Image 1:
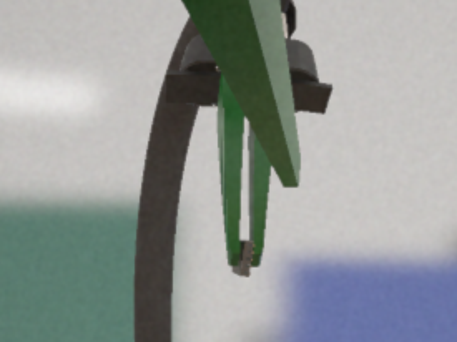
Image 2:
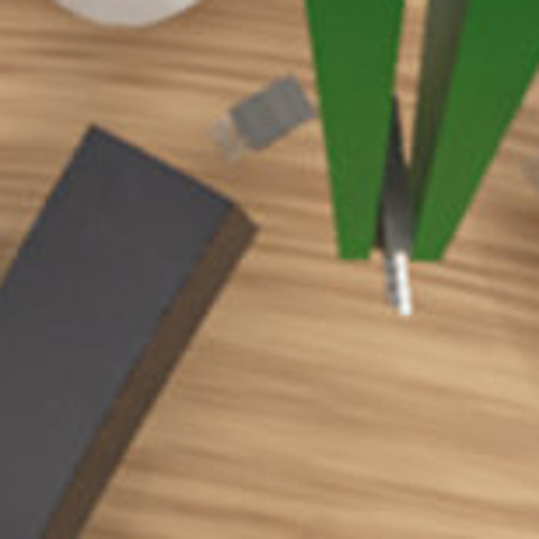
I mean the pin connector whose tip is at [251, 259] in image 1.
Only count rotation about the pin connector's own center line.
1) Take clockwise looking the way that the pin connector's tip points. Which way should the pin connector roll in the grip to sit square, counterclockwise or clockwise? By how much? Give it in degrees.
Clockwise, 6°
